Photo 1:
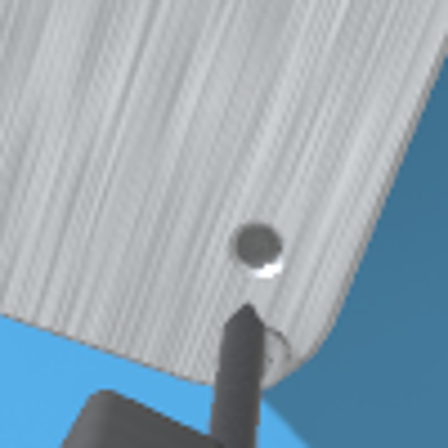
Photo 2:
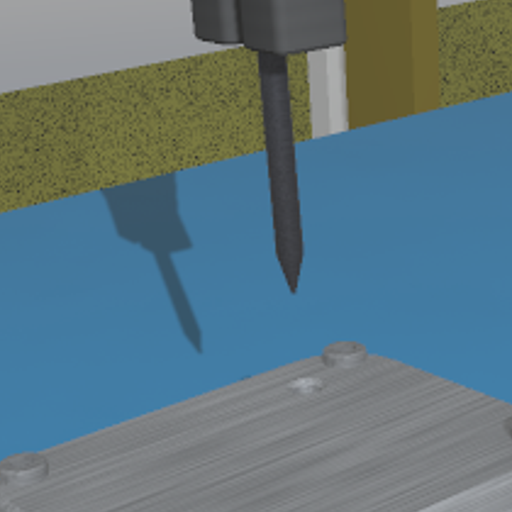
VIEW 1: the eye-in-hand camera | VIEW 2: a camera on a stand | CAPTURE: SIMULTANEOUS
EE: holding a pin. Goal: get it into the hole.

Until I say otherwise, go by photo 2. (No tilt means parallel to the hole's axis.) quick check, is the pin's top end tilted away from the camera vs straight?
yes

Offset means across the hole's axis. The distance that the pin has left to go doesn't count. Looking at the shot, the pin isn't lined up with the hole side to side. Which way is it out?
Left

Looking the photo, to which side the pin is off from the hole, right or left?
Left
